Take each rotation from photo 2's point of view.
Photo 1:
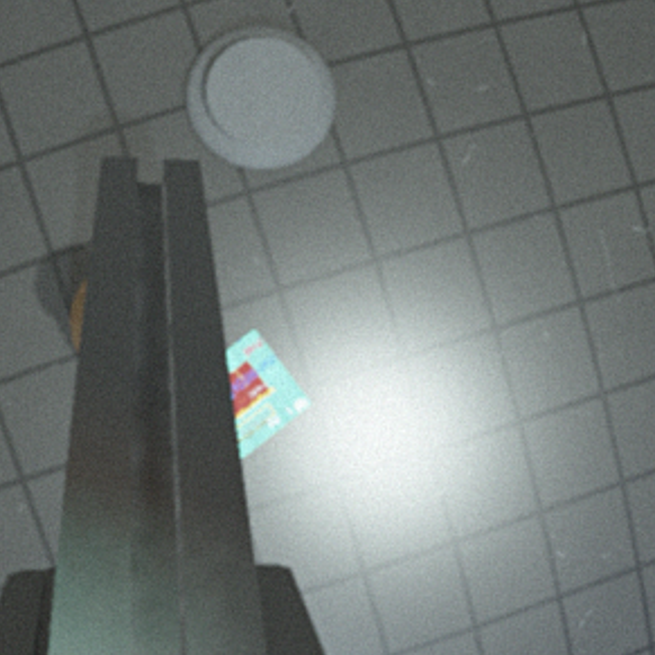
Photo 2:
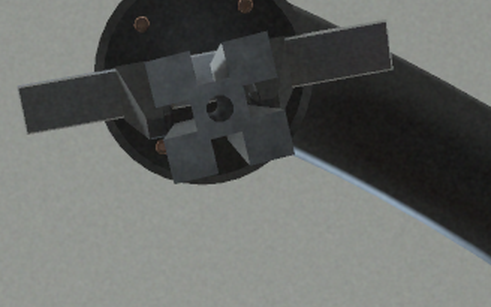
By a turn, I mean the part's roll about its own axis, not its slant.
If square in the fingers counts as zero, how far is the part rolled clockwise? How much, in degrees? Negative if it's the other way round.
-4
